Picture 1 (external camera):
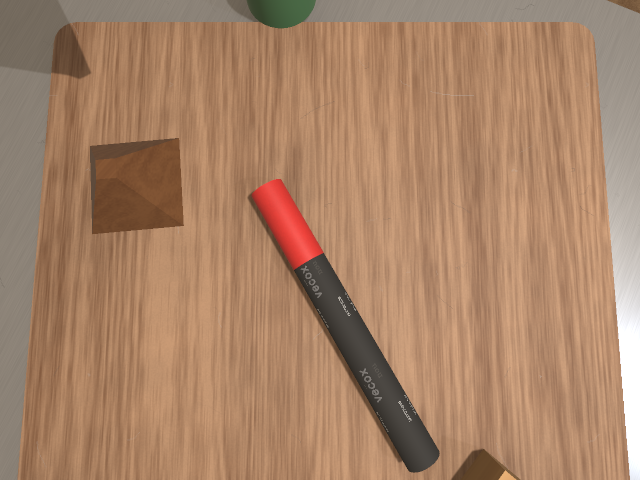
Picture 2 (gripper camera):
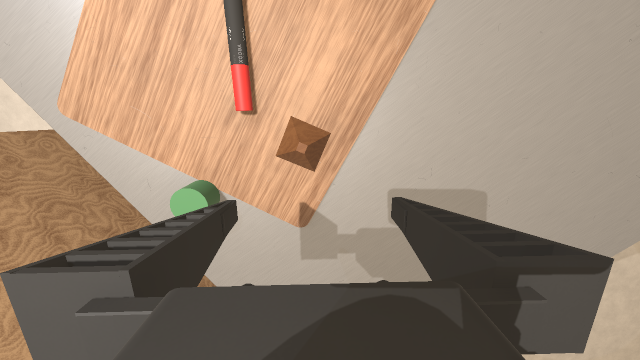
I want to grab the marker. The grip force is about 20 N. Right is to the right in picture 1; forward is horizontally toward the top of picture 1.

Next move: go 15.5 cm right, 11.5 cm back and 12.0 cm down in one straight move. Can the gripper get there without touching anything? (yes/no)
no
